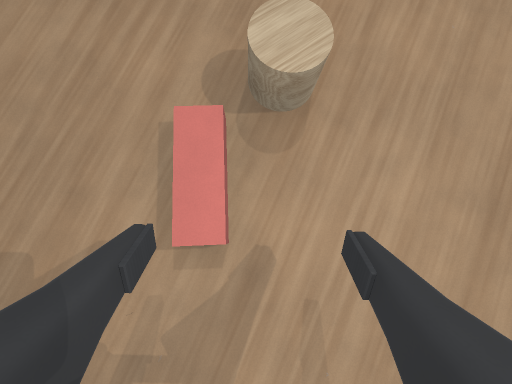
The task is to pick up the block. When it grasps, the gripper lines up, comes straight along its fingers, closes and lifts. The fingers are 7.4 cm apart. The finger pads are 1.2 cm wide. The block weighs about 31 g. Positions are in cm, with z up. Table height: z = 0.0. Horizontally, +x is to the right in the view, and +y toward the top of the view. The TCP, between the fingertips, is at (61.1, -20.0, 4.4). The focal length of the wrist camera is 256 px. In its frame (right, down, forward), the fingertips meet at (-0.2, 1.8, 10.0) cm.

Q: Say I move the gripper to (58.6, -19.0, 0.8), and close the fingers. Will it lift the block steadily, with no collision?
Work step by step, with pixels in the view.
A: Open fingertips: (133, 217) and (272, 222)
Their height above the table: 0.8 cm
Way in: clear.
The fingers overlap it by 1.6 cm from their tips.
Width at the pads: 2.7 cm
Once gripped, the pads press on it head-on.
Weight: about 31 g
Center of mass: (201, 176)
The pads can hold that.
Answer: Yes.
